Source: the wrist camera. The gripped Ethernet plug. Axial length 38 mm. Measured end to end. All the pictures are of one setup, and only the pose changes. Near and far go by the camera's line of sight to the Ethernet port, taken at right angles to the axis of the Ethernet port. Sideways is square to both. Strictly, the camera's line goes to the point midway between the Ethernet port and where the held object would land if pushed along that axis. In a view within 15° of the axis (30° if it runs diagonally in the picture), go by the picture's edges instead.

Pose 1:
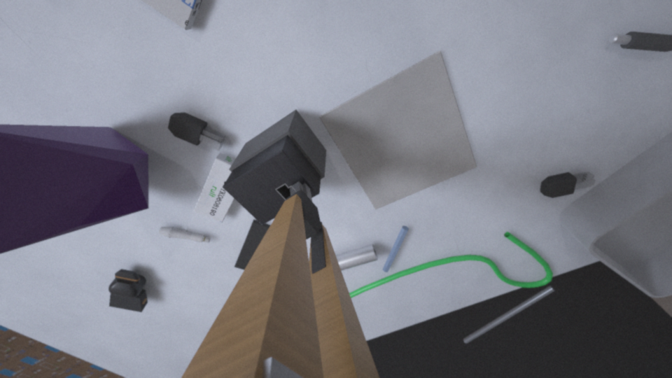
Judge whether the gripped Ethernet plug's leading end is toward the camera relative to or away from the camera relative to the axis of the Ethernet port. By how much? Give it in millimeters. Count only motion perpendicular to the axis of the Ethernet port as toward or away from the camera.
Toward, 5.2 mm
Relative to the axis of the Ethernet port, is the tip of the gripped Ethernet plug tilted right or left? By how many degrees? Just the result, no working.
Left, 9°
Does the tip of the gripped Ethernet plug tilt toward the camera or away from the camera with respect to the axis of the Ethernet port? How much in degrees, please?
Away, 5°
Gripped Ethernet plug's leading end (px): (300, 190)
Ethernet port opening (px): (286, 193)
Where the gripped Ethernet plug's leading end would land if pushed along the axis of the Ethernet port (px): (300, 189)
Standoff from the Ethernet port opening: 1.2 mm

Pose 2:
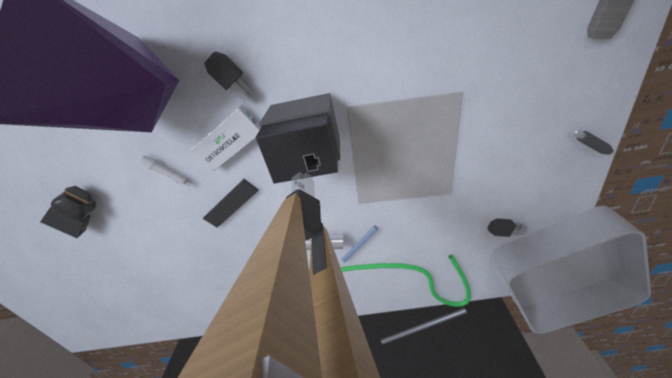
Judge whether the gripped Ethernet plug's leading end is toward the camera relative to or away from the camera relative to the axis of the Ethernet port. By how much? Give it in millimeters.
Toward, 3.0 mm
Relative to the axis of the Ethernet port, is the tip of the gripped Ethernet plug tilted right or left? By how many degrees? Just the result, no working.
Left, 7°
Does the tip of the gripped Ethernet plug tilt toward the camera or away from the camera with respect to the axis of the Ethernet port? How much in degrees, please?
Toward, 15°
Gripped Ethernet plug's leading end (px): (303, 179)
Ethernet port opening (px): (310, 162)
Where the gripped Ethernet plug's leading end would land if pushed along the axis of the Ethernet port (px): (306, 158)
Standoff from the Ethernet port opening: 26.5 mm

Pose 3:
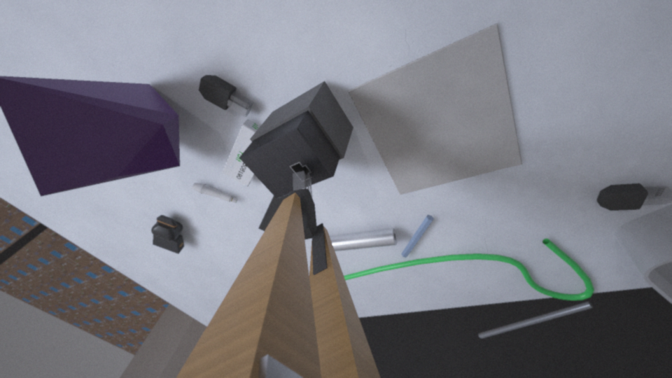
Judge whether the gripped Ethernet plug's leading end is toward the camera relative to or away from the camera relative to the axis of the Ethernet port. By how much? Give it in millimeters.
Away, 0.1 mm
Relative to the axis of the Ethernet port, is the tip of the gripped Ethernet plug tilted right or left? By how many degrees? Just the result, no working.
Left, 21°
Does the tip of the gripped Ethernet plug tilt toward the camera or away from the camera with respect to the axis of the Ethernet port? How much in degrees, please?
Toward, 2°
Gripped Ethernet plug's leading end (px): (300, 178)
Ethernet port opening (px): (300, 172)
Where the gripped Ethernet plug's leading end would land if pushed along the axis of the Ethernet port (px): (303, 173)
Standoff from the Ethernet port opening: 4.8 mm

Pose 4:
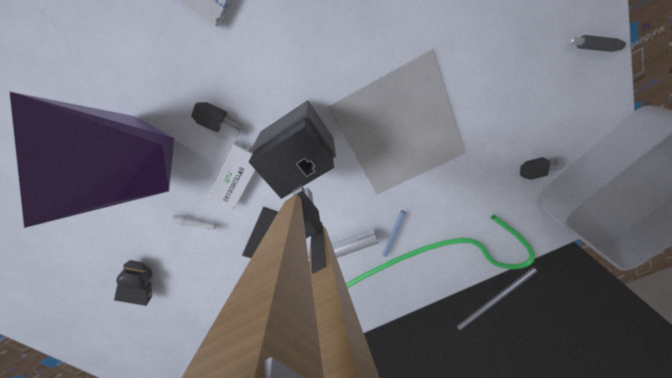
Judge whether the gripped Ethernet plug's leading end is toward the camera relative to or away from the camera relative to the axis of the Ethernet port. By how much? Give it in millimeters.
Away, 3.8 mm
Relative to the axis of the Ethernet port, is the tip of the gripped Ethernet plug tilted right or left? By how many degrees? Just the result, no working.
Left, 4°
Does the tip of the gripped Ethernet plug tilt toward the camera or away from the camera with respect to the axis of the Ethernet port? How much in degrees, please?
Away, 5°
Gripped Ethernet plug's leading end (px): (302, 194)
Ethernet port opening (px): (305, 167)
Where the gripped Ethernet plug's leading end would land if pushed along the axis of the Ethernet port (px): (304, 172)
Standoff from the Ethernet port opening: 29.7 mm

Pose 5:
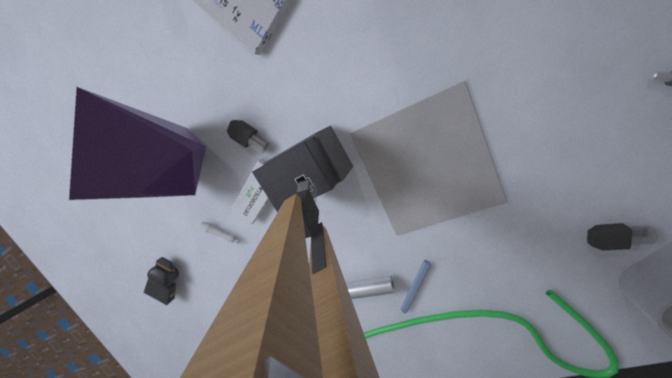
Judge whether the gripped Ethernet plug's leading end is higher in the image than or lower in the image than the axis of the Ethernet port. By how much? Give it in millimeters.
Higher, 4.4 mm
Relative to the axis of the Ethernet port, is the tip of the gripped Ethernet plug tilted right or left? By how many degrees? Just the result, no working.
Left, 13°
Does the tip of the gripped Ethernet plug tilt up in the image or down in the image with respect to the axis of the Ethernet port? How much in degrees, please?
Up, 14°
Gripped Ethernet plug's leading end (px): (307, 188)
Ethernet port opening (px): (303, 184)
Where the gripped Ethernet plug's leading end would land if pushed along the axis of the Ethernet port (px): (316, 179)
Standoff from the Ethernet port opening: 17.6 mm
